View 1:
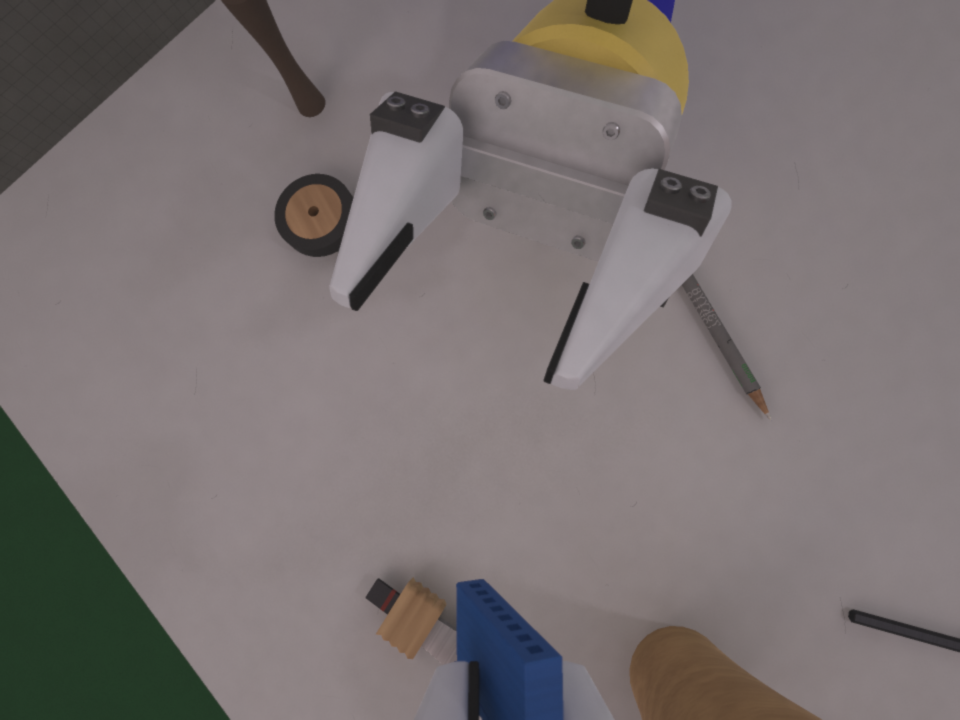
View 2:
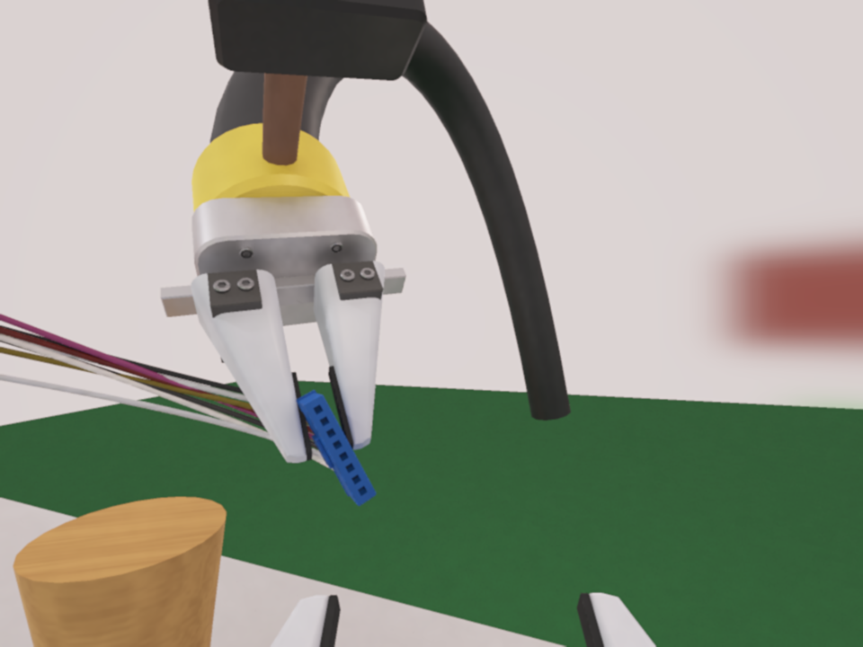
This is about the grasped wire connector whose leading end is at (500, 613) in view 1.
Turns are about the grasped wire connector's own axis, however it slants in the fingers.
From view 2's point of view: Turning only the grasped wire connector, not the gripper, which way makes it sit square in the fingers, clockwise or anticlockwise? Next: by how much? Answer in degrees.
clockwise, 19.9 degrees
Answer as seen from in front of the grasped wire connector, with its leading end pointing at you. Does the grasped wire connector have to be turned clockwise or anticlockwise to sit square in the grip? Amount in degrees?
clockwise, 19.9 degrees
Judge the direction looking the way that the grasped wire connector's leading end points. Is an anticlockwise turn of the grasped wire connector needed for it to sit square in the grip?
yes
